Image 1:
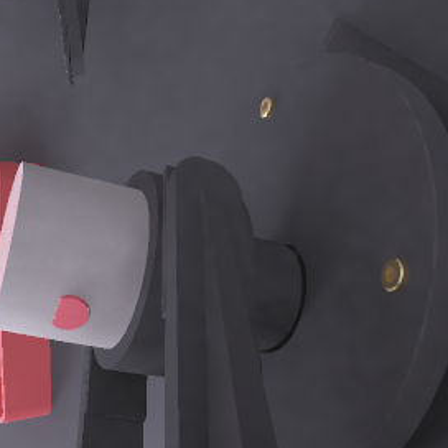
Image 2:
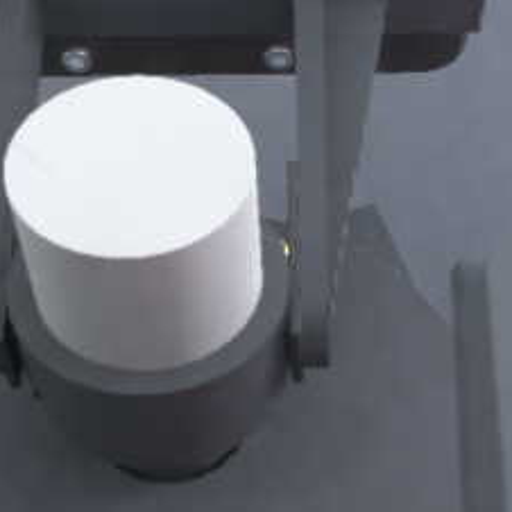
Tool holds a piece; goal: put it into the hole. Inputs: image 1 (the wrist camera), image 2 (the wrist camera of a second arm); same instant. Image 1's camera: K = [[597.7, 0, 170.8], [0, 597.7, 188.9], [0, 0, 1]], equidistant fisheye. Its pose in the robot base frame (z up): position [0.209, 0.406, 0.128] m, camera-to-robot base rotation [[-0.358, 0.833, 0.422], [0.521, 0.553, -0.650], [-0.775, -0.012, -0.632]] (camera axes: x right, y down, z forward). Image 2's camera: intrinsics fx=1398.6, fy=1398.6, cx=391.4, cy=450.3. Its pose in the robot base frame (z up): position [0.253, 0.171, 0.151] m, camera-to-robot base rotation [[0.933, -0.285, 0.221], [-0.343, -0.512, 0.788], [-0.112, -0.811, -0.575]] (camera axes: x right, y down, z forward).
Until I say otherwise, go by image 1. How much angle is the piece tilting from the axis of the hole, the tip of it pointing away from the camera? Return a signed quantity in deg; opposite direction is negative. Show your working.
If it were straight, the piece would be seen about 60° from end-on
It's seen about 60° from end-on
Its rear end leans 60 - 60 = 0°
Answer: 0
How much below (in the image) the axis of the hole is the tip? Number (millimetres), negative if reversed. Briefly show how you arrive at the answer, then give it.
Tip at (273, 296), hole at (273, 297)
Gap along the axis ≈ 0.2 mm
Pushed straight in, it lands at (274, 297)
Its miss has a component of 0.0 px up in the image
Scale that way ≈ 4.93 px/mm
Offset = 0.0 / 4.93 = 0.0 mm
Answer: 0.0
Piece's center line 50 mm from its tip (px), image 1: (25, 249)
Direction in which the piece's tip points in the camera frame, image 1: [0.92, 0.22, 0.32]
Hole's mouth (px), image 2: (172, 418)
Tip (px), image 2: (171, 417)
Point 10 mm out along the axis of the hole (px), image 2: (165, 380)
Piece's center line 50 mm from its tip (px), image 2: (134, 186)
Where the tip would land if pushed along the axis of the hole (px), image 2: (171, 418)
